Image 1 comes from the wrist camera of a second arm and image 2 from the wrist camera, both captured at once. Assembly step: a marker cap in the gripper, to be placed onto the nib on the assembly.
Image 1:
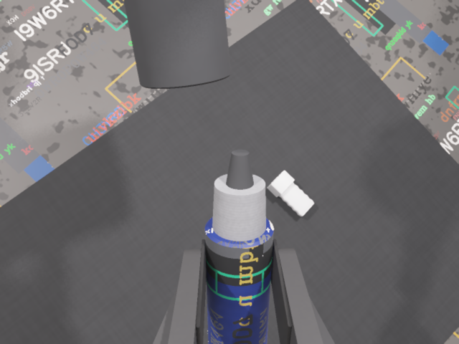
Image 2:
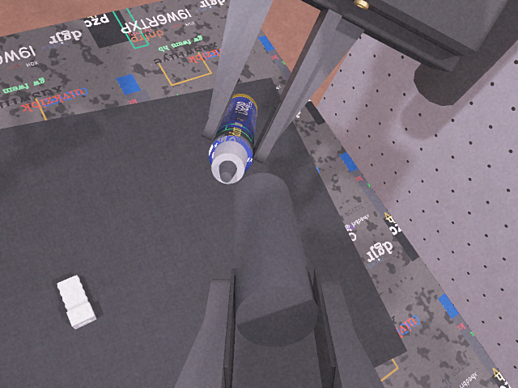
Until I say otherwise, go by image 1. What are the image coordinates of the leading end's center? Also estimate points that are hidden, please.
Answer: (186, 79)

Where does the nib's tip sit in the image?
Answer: (240, 152)

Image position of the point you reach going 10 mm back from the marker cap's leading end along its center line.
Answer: (177, 21)

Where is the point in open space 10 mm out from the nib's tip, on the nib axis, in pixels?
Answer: (241, 107)

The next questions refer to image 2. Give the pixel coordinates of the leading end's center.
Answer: (261, 197)

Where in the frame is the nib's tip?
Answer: (225, 177)

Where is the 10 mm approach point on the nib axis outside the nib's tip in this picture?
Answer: (223, 190)

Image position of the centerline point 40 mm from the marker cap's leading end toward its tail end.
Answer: (273, 290)

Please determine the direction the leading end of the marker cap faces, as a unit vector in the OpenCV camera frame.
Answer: [-0.06, -0.50, 0.87]

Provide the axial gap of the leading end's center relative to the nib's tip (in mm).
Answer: 17 mm

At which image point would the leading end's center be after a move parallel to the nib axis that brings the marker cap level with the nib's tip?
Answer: (262, 174)

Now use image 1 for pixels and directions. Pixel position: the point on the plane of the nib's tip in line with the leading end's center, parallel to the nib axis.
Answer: (189, 163)

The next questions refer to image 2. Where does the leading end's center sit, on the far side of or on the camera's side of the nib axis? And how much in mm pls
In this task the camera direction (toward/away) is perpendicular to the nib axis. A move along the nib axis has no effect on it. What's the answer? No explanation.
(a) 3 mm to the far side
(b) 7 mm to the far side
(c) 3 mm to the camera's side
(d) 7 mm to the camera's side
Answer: c

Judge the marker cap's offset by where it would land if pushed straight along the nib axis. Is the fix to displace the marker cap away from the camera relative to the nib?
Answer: Yes

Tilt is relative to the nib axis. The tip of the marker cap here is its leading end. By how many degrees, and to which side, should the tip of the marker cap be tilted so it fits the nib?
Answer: 5° to the right

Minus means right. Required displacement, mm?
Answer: 12 mm
